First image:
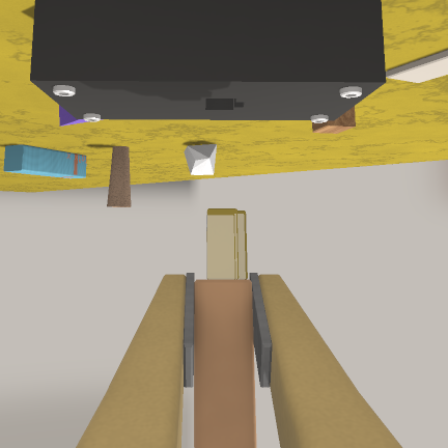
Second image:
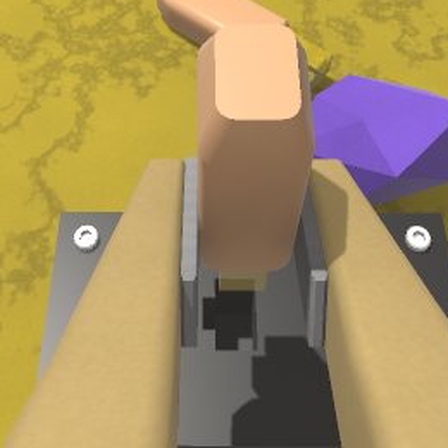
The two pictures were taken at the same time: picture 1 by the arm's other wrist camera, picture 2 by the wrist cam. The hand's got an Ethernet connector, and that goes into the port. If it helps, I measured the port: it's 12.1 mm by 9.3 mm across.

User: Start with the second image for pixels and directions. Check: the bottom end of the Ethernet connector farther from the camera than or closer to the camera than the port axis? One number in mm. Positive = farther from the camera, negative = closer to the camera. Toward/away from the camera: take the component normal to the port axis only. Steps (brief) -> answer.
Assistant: The second image: leading end at (240, 250), port at (235, 313)
The first image: leading end at (221, 212), port at (220, 104)
Let g be the gap along the axis, d the offset away from the second image's camera, and s the offset to the right in the second image
s ≈ 0.1 mm
In the second image it looks 8.6 mm out along the axis: 0.38 g + 0.92 d = 8.6
In the first image it looks 24.8 mm out along the axis: 0.97 g + 0.23 d - 0.03 s = 24.8
Solving: g = 25.9 mm, d = -1.3 mm
So: -1.3
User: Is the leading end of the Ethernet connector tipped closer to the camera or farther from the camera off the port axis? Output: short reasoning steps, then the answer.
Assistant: If it were straight, the Ethernet connector would be seen about 26° from end-on
It's seen about 19° from end-on
Its tail end leans 26 - 19 = 7° closer to the camera, so its leading end points farther from the camera
So: farther
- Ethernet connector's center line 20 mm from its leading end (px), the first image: (222, 303)
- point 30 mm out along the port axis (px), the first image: (220, 230)
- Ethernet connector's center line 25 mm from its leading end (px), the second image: (246, 181)
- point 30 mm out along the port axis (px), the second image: (241, 228)
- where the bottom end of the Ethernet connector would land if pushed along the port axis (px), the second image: (235, 321)
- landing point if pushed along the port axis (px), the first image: (220, 103)
